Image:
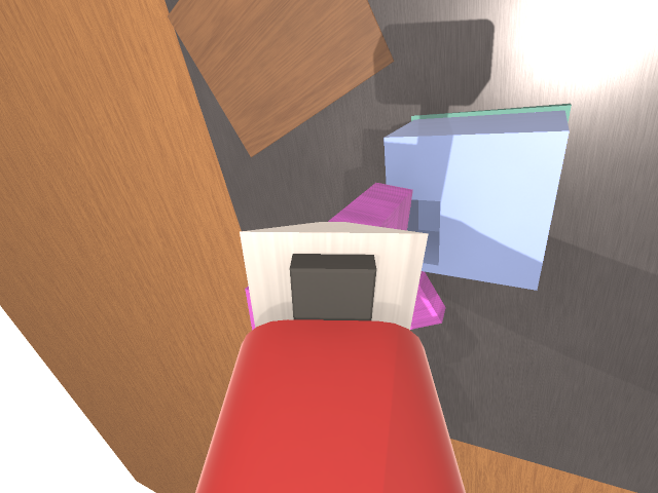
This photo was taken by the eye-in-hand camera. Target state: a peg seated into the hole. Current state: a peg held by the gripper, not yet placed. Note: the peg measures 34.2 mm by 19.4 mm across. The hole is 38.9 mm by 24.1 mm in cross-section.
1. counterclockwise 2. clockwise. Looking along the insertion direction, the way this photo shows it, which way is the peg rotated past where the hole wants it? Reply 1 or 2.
2

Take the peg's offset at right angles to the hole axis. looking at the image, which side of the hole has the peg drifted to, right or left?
left

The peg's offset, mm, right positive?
-12.2 mm

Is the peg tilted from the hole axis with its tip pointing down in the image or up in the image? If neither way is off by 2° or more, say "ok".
ok

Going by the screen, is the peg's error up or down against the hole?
The error is up on the screen.

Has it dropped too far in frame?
No

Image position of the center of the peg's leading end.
(390, 216)

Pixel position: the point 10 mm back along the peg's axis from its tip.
(383, 224)

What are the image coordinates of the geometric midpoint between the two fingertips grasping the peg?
(333, 270)

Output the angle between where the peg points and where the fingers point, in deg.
29

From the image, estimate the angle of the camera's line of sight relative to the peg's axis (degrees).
31

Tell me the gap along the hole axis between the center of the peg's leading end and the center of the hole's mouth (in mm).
13.8

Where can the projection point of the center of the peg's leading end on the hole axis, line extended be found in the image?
(409, 243)

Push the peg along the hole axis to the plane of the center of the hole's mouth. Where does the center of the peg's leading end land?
(399, 207)
